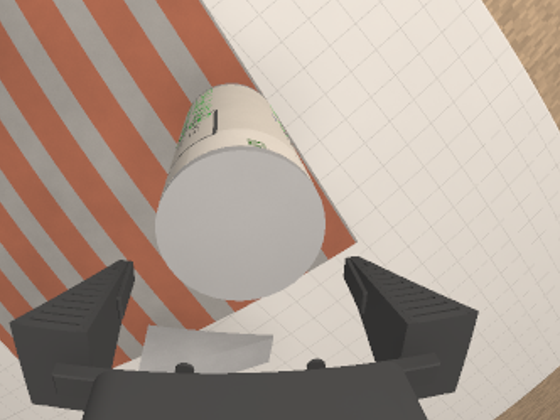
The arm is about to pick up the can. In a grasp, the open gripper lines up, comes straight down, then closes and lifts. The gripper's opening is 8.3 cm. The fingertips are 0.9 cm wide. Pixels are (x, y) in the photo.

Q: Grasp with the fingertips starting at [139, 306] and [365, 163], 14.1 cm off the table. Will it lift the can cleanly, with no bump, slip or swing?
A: No.
